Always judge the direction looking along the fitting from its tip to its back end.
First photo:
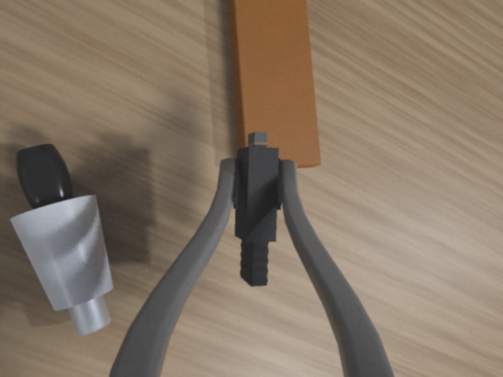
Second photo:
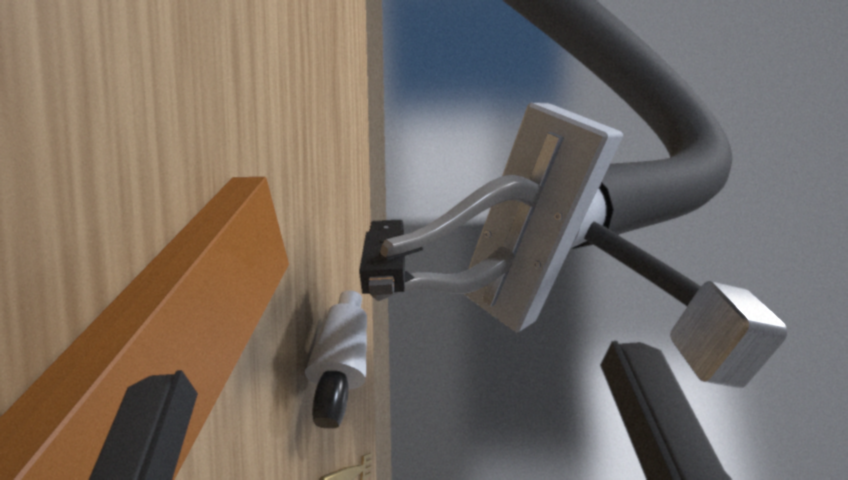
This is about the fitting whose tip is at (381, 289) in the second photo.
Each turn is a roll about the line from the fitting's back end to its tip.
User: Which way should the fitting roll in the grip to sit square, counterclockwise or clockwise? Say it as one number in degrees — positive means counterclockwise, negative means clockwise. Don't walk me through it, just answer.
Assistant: -17
